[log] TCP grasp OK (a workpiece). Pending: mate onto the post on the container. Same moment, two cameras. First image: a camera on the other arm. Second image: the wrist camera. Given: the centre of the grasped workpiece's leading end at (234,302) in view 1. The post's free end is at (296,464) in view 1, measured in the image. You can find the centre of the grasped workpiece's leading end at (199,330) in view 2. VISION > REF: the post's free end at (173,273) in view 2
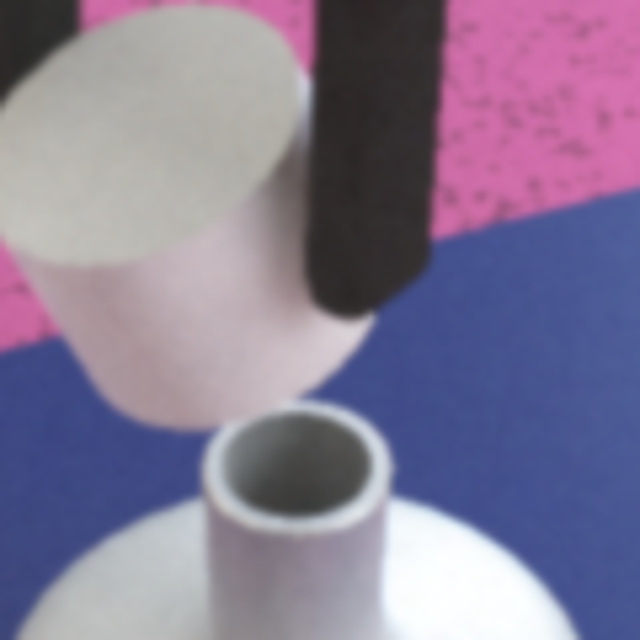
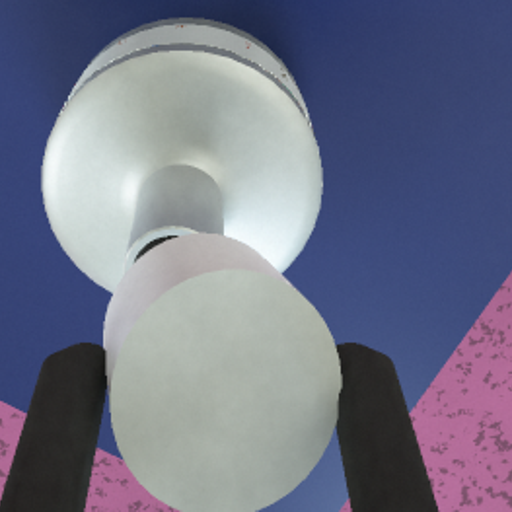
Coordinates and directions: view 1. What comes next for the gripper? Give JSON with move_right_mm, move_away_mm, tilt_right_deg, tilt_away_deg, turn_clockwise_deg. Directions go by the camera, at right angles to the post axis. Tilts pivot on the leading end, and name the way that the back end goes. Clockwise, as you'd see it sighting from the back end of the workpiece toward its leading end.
{"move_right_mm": 3.2, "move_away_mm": -0.7, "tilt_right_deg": 19, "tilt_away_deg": 7, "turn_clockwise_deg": 0}

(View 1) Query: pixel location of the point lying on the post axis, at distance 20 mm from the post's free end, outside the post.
(295,173)

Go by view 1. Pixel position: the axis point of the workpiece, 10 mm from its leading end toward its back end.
(162,173)

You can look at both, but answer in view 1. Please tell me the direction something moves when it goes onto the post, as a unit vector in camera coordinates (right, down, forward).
[-0.03, 0.71, 0.70]

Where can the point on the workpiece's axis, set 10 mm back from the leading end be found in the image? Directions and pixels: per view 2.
(220,374)

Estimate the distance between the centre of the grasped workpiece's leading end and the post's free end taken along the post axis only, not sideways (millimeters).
11.1

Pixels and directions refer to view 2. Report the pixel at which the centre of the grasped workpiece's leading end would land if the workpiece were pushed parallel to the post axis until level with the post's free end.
(202,260)

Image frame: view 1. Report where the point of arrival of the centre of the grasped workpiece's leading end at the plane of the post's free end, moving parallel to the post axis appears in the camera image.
(238,455)
